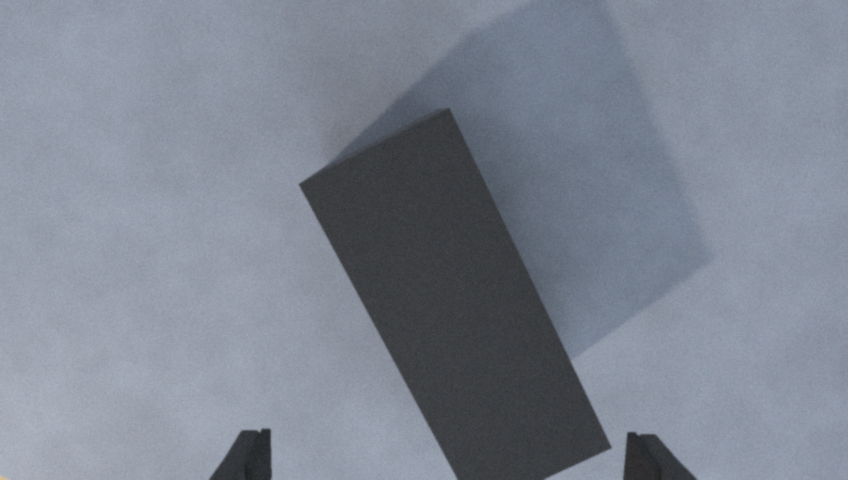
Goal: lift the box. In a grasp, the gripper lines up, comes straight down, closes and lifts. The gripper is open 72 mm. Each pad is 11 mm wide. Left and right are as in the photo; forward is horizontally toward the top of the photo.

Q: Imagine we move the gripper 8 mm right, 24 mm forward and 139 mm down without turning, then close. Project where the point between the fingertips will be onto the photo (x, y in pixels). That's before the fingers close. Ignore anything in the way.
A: (448, 222)

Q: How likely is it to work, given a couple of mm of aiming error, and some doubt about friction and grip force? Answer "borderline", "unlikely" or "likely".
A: unlikely
